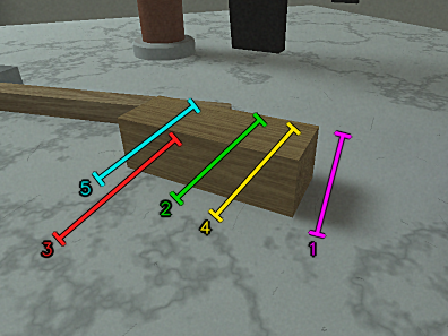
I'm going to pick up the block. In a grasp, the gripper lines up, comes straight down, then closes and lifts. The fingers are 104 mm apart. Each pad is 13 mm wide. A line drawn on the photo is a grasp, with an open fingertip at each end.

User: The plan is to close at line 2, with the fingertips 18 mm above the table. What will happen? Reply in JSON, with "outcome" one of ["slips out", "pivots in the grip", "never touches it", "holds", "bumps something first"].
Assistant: {"outcome": "holds"}
